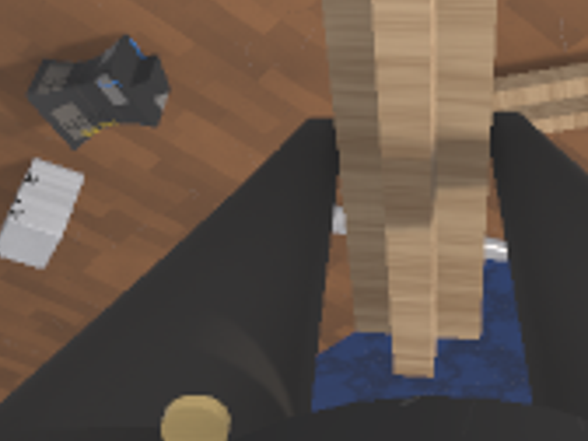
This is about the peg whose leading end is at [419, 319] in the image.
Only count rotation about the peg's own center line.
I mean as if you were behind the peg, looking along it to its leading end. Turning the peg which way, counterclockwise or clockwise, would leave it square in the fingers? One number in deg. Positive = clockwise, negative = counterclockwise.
-6
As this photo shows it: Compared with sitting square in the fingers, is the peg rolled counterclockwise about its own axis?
no
